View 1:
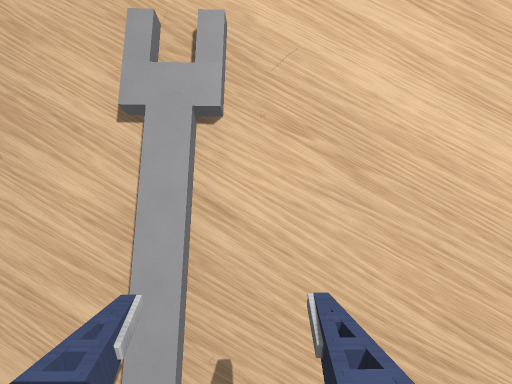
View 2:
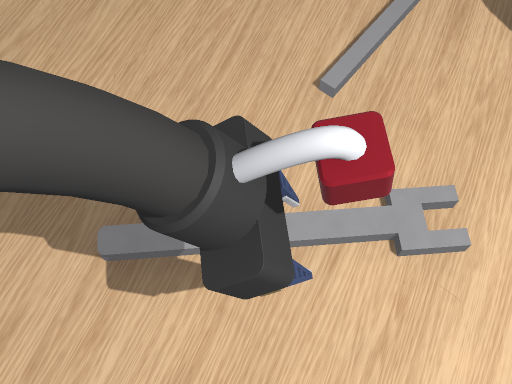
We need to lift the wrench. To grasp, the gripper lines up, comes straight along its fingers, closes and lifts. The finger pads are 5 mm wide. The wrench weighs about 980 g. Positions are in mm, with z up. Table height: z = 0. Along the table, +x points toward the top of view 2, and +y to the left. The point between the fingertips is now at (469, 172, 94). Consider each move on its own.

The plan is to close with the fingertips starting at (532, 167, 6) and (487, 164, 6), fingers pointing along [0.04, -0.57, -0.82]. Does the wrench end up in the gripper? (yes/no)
yes

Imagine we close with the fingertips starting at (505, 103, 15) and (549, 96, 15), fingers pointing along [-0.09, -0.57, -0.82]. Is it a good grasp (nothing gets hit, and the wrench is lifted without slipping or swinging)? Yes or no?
No

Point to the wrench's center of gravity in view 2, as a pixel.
(300, 229)
